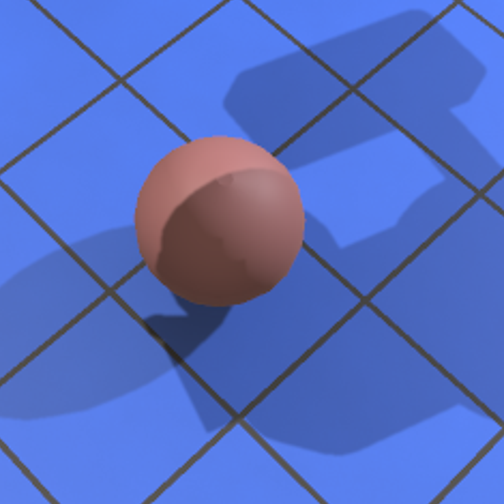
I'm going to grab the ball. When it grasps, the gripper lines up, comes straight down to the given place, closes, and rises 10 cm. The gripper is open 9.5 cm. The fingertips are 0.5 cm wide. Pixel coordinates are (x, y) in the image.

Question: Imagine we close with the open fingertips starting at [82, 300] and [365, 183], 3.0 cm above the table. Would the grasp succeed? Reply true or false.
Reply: true
